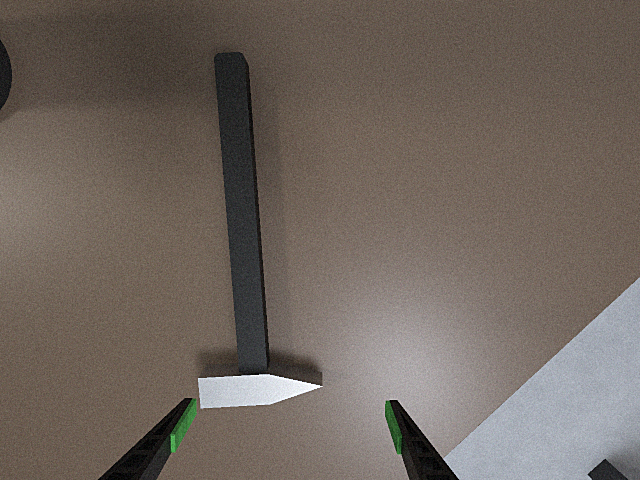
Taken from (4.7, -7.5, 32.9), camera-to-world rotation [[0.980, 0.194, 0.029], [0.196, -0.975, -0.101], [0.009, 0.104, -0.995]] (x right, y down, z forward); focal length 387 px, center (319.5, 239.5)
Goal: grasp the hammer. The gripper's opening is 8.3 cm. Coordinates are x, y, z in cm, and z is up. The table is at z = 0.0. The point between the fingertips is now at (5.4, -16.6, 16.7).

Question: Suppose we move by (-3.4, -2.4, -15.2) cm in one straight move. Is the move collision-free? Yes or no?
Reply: Yes

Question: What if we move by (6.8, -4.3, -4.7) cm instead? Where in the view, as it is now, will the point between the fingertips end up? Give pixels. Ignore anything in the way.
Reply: (398, 454)

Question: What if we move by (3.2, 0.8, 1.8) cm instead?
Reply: (372, 427)

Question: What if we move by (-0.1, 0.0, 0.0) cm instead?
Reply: (288, 406)

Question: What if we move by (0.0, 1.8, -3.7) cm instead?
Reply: (302, 338)
